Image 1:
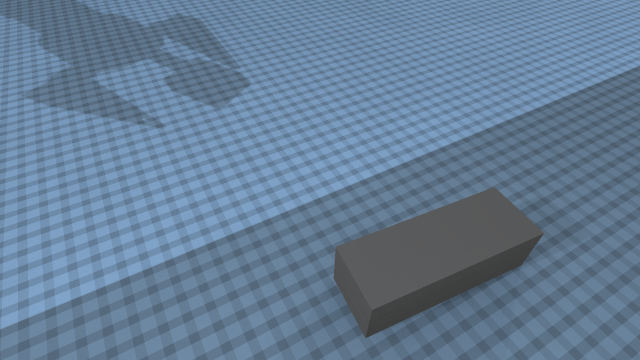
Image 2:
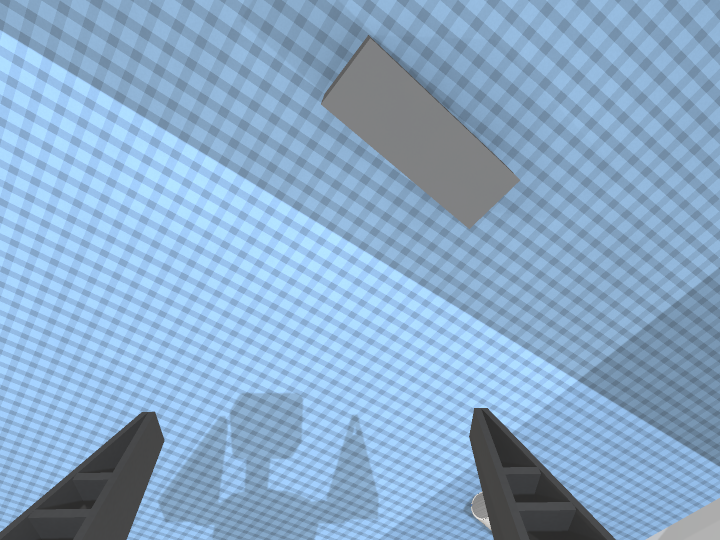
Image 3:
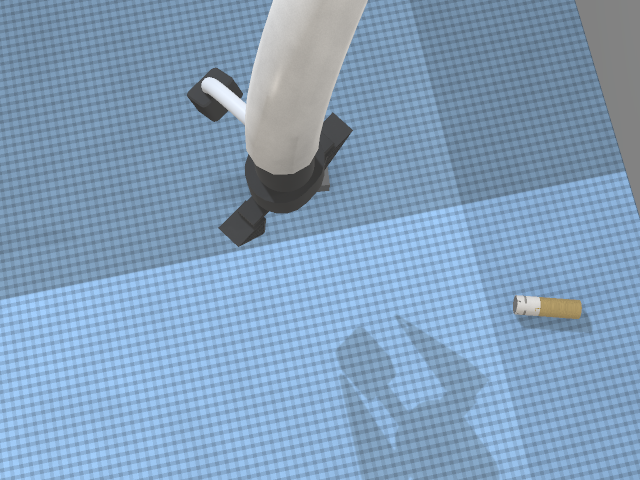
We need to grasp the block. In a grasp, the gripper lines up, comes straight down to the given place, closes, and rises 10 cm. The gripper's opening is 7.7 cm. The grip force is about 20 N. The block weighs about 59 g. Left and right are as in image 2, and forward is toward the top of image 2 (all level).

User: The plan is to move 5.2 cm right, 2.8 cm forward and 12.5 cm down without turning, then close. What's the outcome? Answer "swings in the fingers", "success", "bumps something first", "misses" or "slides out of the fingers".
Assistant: success
